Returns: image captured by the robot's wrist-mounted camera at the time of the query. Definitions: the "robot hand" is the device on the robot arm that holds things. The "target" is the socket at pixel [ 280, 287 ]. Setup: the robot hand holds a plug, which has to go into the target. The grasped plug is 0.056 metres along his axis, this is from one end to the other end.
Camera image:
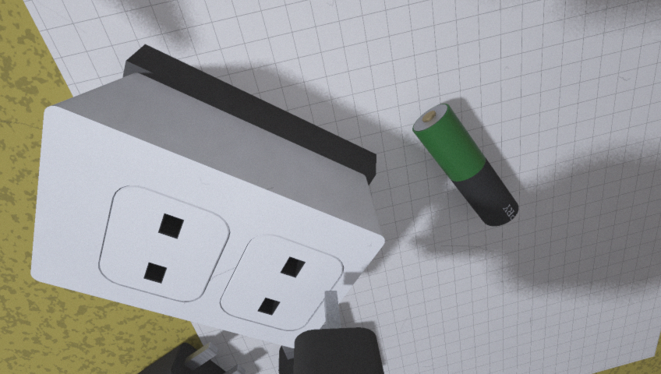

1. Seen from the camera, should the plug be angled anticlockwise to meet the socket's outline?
No
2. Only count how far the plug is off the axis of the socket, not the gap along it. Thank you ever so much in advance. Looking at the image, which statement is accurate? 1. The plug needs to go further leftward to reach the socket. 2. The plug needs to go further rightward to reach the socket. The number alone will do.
1
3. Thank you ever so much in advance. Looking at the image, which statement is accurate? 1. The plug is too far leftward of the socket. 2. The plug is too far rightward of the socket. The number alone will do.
2
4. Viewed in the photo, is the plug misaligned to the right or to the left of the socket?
Right
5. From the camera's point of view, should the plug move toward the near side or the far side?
Toward the near side.
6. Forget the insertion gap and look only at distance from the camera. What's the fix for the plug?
Move it toward the camera.
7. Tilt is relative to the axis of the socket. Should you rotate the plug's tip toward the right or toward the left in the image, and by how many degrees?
Toward the right, 2°
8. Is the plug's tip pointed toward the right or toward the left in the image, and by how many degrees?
Toward the left, 2°
